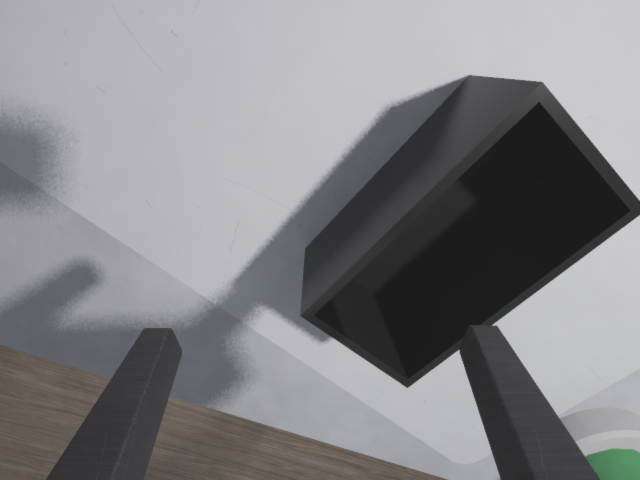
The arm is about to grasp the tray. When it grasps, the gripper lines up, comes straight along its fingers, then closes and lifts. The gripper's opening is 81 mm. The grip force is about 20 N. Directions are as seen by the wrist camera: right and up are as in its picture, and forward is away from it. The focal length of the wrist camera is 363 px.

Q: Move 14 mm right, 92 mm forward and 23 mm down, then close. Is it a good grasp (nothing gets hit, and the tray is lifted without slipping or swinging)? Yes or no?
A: No
